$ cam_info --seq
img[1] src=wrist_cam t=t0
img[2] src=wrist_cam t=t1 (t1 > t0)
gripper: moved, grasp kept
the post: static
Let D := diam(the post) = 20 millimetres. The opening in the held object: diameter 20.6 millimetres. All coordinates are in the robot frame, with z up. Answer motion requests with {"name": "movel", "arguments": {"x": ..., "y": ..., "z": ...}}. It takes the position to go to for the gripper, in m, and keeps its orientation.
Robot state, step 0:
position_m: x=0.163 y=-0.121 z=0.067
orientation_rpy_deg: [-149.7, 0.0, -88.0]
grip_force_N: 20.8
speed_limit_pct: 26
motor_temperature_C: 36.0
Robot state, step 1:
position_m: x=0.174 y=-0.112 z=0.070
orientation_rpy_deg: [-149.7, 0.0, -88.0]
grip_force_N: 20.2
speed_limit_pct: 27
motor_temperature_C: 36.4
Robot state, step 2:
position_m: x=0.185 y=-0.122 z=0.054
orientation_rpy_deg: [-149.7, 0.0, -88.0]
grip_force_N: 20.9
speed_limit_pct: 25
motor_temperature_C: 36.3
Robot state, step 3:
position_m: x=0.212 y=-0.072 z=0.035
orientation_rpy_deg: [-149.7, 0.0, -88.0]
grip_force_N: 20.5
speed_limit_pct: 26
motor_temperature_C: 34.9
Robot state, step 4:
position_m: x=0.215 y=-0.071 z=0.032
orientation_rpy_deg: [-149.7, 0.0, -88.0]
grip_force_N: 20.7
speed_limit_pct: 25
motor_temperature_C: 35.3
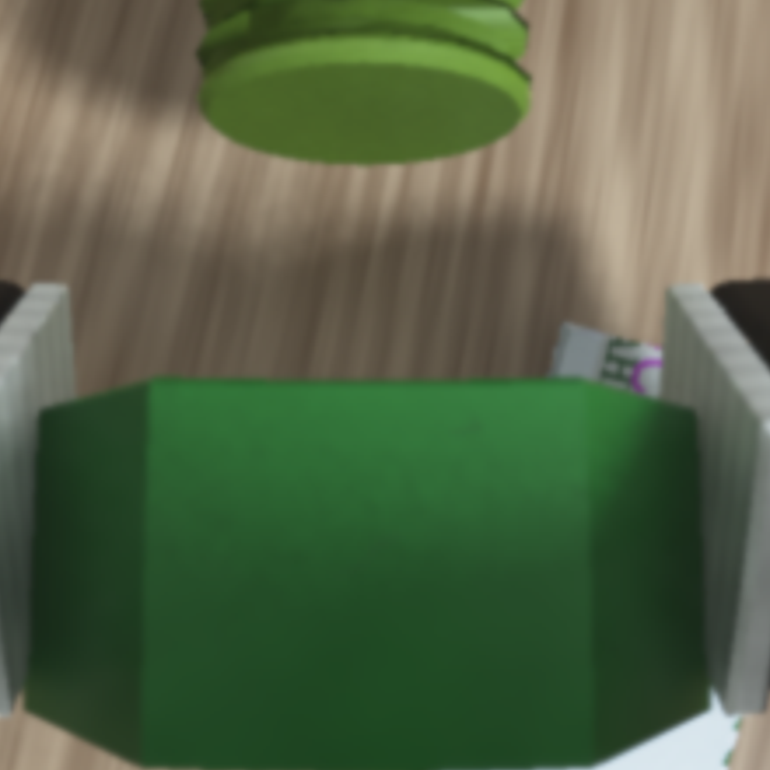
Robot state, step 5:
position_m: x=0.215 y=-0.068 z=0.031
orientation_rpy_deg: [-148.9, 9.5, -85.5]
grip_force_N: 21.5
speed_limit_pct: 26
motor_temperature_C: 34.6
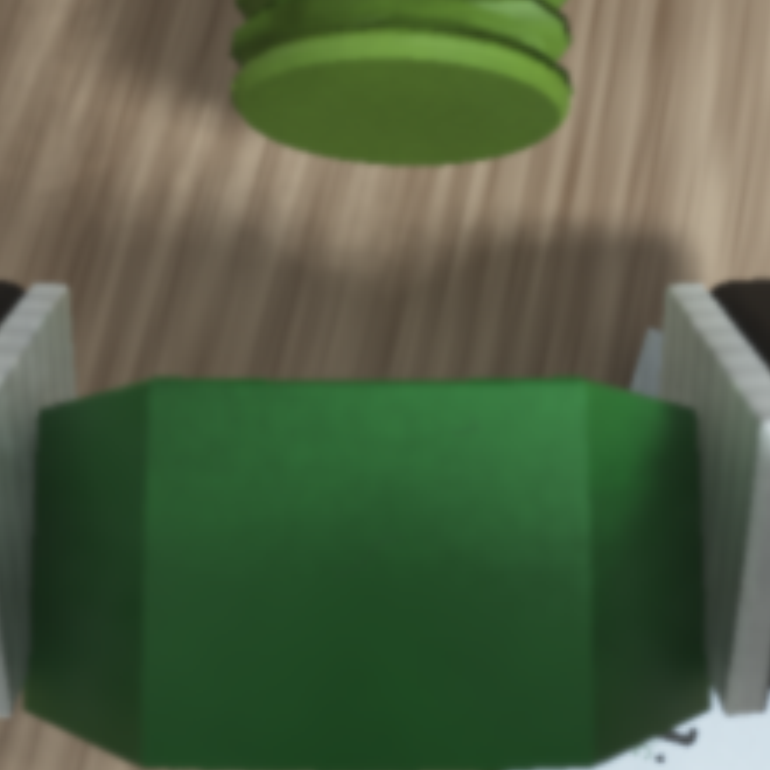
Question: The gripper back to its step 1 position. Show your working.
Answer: Now at x=0.215 y=-0.068 z=0.031
Move by x=-0.041 y=-0.044 z=0.039
x: 0.215 - 0.041 = 0.174
y: -0.068 - 0.044 = -0.112
z: 0.031 + 0.039 = 0.070
=> {"name": "movel", "arguments": {"x": 0.174, "y": -0.112, "z": 0.070}}

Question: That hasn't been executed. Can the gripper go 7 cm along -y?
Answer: {"name": "movel", "arguments": {"x": 0.215, "y": -0.138, "z": 0.031}}
